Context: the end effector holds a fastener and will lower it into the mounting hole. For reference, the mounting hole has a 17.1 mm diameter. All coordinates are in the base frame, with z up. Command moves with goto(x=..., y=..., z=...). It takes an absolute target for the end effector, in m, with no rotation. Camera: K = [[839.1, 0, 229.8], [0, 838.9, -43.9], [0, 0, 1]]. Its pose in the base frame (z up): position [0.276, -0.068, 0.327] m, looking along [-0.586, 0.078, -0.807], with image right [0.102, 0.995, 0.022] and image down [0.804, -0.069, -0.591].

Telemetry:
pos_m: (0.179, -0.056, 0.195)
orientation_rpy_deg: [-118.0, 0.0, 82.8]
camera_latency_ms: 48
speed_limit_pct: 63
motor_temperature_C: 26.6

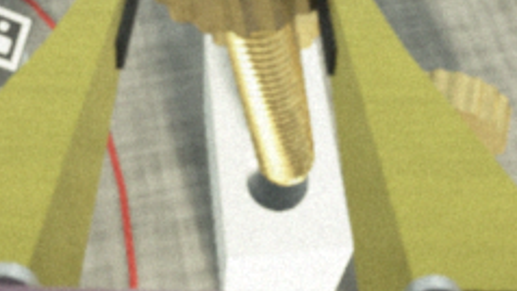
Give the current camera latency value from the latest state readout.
48 ms
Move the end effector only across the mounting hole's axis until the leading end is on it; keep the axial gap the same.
goto(x=0.182, y=-0.058, z=0.195)
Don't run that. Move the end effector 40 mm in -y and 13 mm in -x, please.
goto(x=0.166, y=-0.096, z=0.195)
